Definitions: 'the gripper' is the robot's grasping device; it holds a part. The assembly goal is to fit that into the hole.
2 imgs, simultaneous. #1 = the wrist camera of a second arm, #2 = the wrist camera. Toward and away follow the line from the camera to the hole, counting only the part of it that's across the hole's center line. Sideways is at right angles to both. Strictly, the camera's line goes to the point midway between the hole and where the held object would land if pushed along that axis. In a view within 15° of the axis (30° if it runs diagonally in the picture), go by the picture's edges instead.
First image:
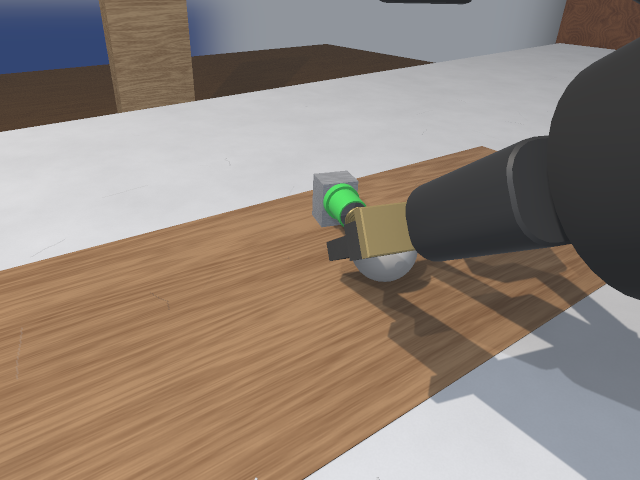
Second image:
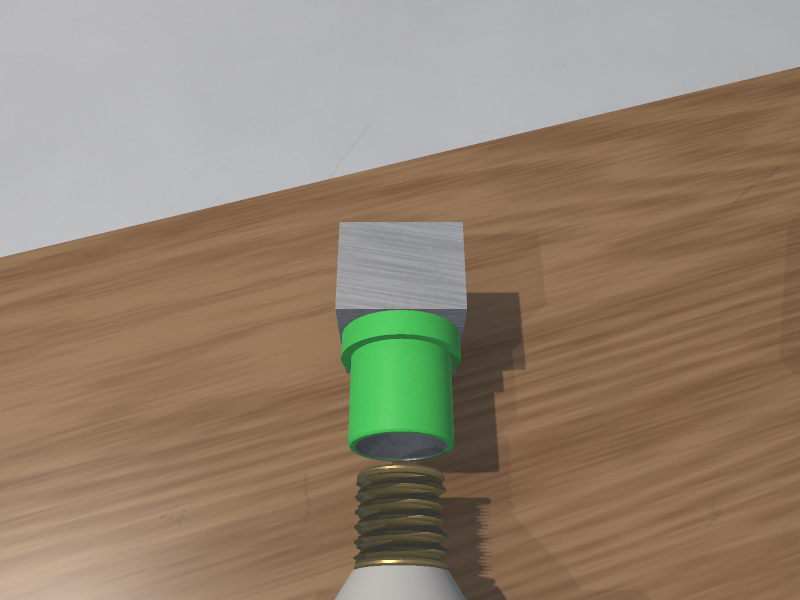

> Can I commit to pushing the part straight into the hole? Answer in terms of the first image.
Yes. It's lined up and straight, so guide it straight in.
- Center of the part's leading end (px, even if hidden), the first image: [356, 218]
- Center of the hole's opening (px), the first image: [353, 214]
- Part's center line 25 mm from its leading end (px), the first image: [373, 237]
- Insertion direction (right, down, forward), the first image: [-0.33, -0.47, 0.82]
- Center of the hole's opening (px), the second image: [401, 447]
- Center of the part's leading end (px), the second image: [401, 475]
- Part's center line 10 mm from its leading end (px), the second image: [400, 530]
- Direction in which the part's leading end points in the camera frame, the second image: [0.01, -0.88, 0.48]
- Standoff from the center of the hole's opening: 5 mm
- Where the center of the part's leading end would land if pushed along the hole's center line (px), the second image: [401, 447]
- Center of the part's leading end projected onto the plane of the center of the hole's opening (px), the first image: [353, 214]
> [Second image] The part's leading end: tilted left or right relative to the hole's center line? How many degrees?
0°
